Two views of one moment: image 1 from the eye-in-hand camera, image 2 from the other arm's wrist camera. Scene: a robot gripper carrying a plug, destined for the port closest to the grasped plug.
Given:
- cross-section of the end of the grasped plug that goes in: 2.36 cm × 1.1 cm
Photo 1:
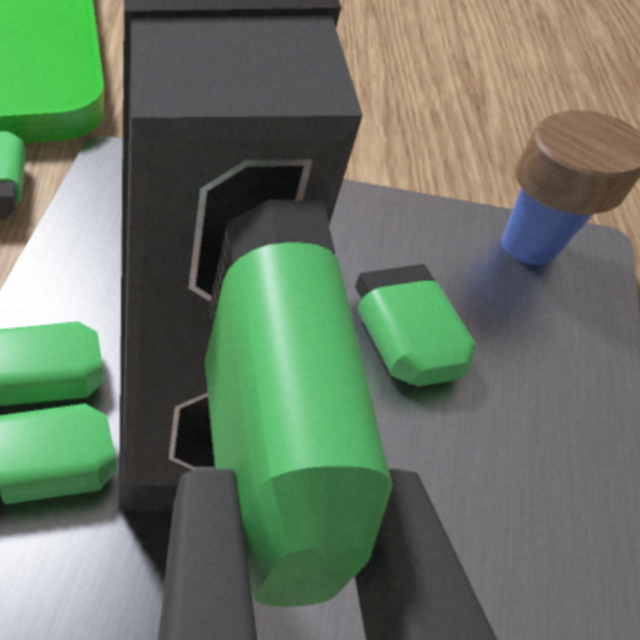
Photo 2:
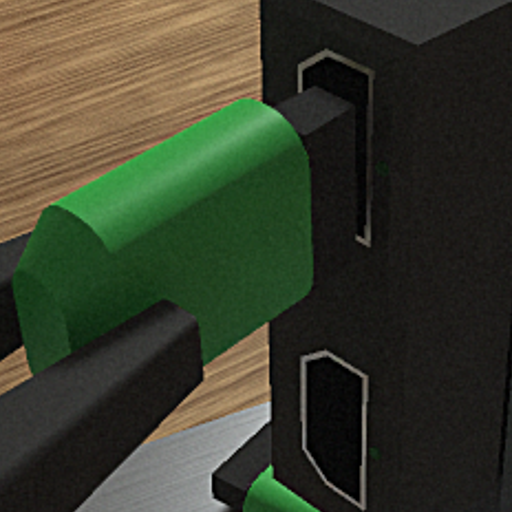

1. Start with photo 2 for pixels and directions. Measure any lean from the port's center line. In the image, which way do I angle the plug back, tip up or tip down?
Tip down
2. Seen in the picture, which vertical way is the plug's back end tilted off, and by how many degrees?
Down, 4°
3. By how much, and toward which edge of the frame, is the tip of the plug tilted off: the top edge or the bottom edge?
4° toward the top edge
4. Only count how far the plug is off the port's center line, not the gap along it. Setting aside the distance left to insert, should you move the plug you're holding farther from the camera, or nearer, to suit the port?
Farther
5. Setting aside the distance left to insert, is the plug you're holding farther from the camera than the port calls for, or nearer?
Nearer
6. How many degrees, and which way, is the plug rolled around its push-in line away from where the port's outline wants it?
2° clockwise.
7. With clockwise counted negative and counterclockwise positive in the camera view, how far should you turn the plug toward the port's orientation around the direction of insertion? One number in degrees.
+2°
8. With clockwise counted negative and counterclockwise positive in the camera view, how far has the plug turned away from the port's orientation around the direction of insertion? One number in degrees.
-2°
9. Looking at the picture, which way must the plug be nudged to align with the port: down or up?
Up
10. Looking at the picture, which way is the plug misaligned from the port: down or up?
Down
